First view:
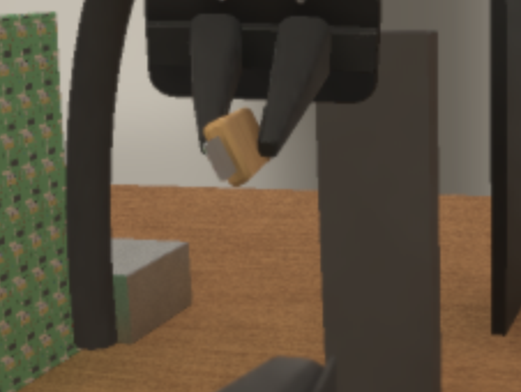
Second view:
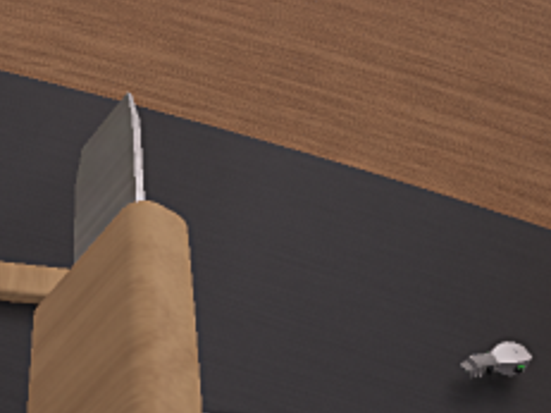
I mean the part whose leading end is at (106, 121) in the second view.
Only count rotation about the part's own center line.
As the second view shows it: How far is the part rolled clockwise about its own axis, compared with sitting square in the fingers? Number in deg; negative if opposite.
29
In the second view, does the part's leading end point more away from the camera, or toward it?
away
